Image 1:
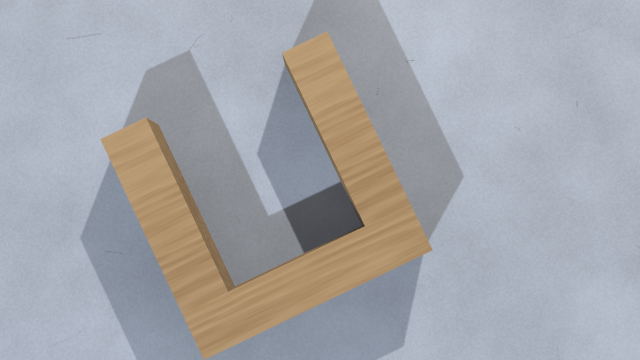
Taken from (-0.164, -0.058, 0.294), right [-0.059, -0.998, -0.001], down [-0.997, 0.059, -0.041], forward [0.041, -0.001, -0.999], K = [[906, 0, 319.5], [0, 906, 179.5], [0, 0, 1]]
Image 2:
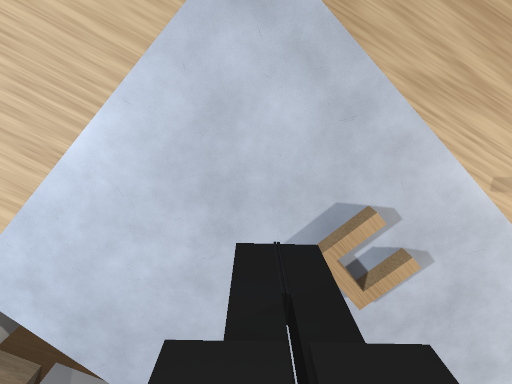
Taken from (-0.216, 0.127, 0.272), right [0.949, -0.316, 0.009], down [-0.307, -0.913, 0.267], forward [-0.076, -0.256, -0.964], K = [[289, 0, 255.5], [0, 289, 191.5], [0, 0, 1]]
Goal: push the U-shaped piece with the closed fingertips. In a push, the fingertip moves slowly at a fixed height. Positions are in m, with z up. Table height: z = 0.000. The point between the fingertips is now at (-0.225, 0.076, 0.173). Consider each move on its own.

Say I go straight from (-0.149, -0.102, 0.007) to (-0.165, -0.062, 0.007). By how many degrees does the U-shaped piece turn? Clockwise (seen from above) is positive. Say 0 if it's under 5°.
18

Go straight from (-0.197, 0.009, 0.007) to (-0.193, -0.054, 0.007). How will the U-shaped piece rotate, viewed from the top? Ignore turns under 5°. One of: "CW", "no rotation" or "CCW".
CCW

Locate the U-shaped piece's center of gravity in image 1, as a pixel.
(277, 215)

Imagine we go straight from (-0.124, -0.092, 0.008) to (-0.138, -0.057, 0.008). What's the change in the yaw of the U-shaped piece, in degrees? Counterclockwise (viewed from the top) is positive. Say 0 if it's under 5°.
11

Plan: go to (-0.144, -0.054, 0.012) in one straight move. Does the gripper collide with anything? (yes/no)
yes

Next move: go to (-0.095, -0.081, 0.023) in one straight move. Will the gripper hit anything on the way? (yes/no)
no
